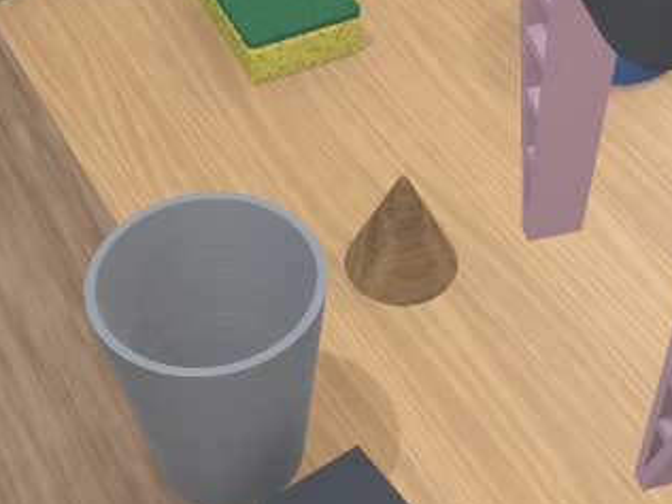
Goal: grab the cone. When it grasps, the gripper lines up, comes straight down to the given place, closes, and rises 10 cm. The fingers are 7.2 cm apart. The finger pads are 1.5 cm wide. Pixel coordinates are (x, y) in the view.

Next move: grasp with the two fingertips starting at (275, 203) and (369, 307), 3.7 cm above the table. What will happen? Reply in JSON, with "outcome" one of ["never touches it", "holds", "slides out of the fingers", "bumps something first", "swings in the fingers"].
{"outcome": "never touches it"}
